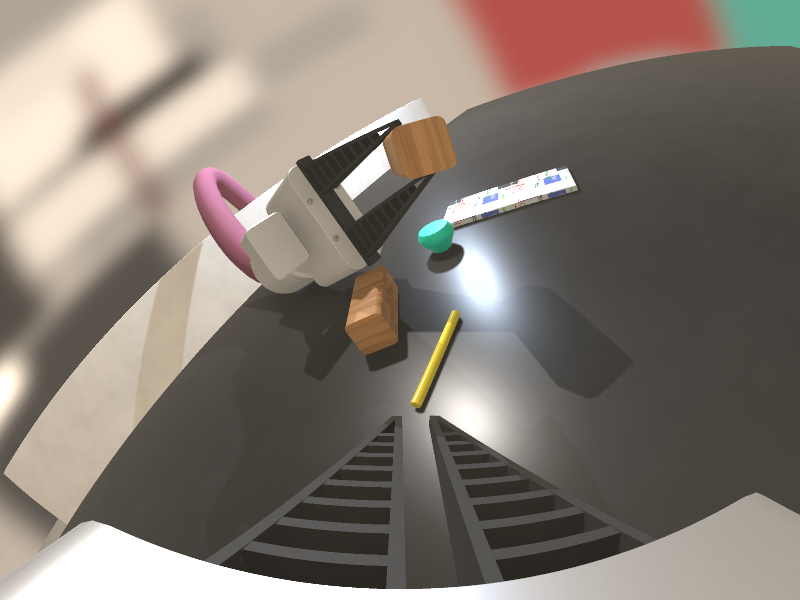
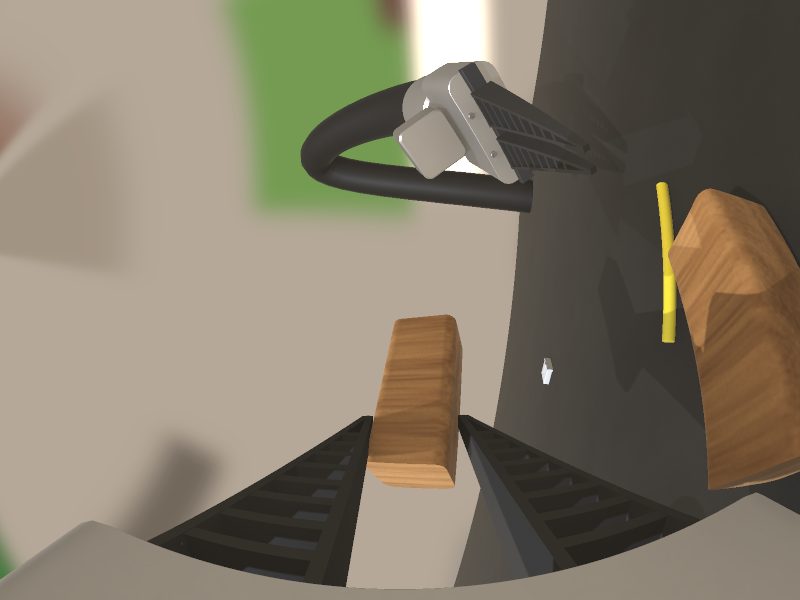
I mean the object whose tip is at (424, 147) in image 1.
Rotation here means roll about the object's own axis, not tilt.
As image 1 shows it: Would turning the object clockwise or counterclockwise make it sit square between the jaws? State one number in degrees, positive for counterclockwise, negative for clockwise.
15.9

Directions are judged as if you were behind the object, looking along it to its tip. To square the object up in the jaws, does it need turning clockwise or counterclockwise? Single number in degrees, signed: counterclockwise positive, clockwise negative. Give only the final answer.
-15.9

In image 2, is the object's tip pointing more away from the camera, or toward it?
away

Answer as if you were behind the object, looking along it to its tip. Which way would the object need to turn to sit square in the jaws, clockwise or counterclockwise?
clockwise
